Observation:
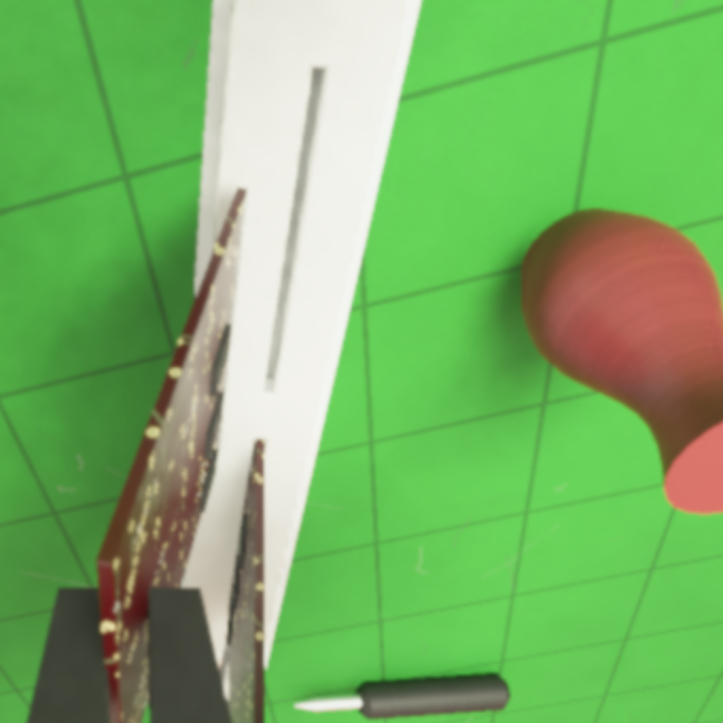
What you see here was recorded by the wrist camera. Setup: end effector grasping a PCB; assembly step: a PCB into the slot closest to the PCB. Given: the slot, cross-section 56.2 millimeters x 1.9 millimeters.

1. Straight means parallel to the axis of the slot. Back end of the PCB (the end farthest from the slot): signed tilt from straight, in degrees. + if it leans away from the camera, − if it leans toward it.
3°
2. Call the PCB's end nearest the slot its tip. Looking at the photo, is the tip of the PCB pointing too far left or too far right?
It's pointing too far right.
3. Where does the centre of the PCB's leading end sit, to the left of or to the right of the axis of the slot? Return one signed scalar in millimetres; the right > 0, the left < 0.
-9.9
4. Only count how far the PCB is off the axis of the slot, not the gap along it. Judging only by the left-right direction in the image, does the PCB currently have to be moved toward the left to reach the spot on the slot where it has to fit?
No
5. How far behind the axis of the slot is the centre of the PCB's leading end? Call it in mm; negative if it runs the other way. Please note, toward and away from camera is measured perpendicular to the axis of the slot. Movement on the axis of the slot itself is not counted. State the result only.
13.8
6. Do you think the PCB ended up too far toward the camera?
No
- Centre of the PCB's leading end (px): [227, 338]
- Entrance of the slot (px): [289, 257]
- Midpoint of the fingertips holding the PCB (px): [129, 606]
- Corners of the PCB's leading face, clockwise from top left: [237, 190], [248, 192], [220, 447], [212, 445]
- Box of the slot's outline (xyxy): [262, 72, 326, 393]
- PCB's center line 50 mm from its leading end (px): [152, 573]
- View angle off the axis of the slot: 30°
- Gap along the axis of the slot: 2.1 mm
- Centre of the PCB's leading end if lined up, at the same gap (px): [289, 264]
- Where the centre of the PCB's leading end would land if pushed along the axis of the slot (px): [228, 331]
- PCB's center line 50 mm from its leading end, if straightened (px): [215, 568]
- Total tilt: 10°
